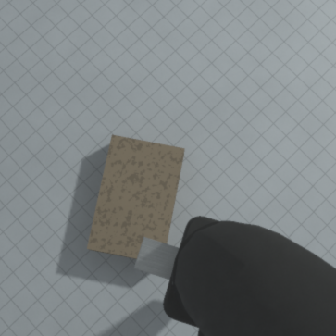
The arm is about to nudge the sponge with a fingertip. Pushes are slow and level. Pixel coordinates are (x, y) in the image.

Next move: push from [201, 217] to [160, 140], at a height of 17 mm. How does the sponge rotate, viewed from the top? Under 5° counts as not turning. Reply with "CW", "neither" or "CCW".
CCW
